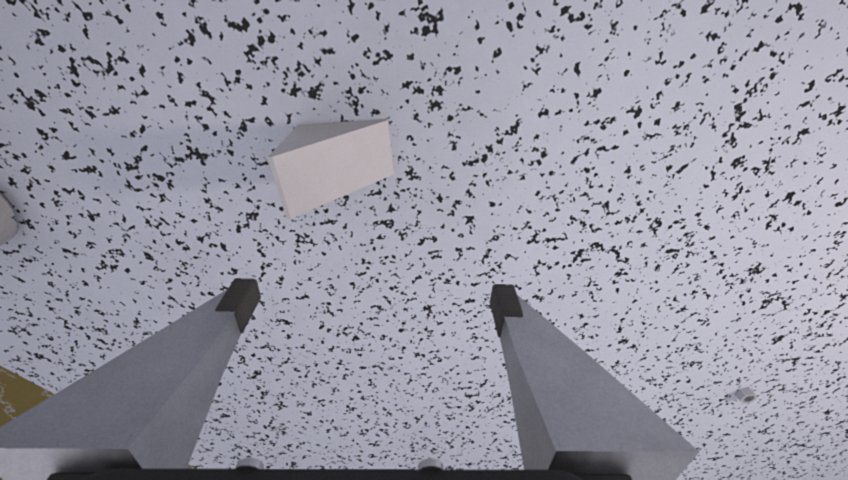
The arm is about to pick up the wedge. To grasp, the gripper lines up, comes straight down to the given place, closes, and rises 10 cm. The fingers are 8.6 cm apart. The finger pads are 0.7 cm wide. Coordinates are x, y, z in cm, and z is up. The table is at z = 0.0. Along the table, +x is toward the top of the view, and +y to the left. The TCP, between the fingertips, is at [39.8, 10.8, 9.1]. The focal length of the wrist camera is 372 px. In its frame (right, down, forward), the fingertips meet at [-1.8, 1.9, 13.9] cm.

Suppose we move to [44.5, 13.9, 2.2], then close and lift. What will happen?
The fingers miss it, and close on air.

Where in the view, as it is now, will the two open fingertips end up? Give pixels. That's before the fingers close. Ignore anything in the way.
[220, 111] and [408, 119]

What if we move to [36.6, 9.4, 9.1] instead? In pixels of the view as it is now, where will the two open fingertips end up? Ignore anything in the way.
[311, 347] and [515, 351]

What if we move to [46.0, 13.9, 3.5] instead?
[192, 80] and [405, 89]

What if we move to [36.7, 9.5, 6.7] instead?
[320, 305] and [501, 309]

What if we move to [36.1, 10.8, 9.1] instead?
[280, 356] and [482, 359]
